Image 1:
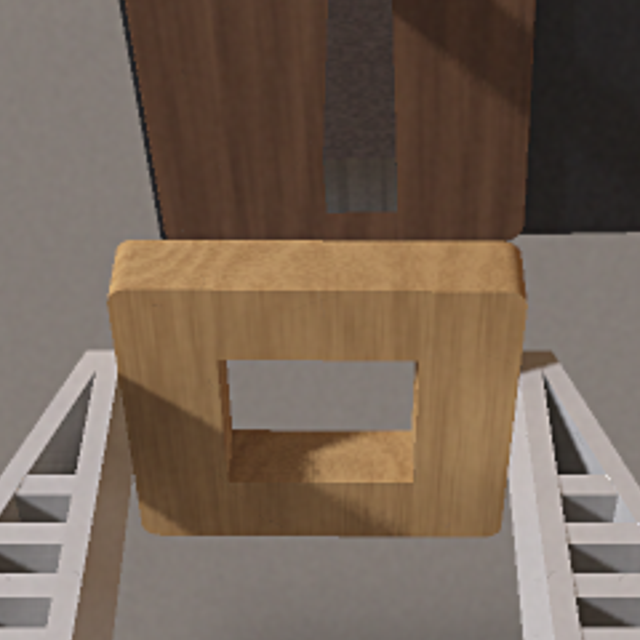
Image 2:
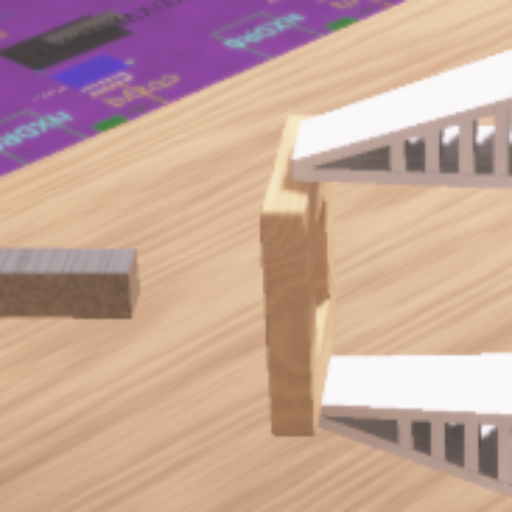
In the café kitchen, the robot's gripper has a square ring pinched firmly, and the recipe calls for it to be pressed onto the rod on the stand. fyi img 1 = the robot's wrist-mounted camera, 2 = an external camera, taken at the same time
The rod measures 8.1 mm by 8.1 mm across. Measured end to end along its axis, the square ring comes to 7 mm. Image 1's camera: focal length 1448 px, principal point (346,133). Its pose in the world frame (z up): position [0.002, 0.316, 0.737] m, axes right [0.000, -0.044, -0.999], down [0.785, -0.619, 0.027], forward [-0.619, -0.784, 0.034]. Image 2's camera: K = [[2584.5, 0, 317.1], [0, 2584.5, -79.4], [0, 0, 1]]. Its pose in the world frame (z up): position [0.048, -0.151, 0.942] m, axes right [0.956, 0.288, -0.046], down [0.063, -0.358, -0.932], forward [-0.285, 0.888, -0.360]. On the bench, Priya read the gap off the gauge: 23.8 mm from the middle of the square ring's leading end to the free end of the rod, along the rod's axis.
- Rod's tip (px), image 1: (361,185)
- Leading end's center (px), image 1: (320,371)
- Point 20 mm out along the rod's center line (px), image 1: (360,319)
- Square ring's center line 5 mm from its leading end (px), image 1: (319,411)
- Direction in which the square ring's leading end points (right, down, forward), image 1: [0.01, -0.65, 0.76]
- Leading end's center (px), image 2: (279,271)
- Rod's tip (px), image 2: (134,283)
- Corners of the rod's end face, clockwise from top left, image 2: (136,248), (140,293), (132,318), (128,273)
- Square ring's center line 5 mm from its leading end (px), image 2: (311,272)
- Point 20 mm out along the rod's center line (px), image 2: (259,284)
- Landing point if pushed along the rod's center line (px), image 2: (128,270)
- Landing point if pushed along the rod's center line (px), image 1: (325,209)

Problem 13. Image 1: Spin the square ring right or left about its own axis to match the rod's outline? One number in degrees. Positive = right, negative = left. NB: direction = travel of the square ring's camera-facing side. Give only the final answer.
-2

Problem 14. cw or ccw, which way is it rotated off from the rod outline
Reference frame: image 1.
cw

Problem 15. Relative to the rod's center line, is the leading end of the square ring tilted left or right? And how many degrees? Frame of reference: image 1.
0°

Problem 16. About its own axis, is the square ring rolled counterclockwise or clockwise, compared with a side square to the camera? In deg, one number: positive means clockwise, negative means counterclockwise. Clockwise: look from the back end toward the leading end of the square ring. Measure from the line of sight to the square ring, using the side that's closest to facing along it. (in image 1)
-2

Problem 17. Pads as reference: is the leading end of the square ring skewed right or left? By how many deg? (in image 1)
0°

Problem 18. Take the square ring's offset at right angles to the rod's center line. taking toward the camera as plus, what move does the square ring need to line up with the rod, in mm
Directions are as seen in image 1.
+4 mm

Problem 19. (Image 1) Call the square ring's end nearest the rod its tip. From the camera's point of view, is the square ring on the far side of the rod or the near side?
The far side

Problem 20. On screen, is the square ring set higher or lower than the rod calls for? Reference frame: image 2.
higher

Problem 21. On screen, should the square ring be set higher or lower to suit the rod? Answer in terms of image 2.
lower
